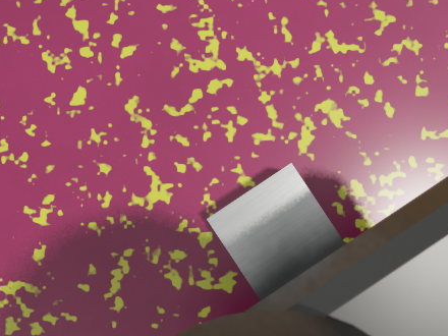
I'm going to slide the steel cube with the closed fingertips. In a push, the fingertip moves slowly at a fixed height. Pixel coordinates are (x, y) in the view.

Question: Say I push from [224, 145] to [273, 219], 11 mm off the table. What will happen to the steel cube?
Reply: It slides along with almost no turn.
